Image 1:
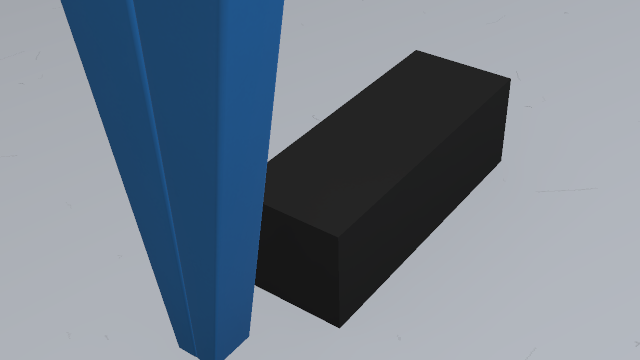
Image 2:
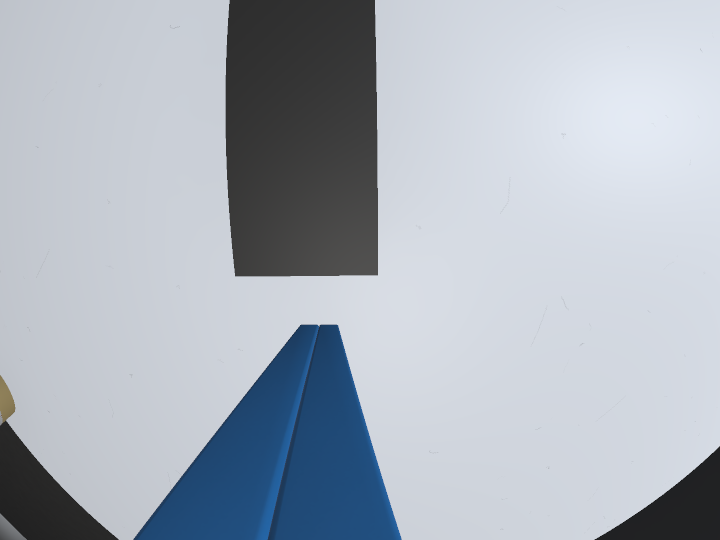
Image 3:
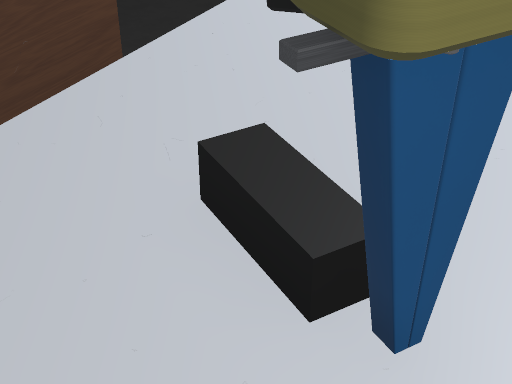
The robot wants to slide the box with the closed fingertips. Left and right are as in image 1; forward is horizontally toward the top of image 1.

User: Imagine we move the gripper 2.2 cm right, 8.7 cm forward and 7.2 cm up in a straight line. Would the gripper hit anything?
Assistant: Yes
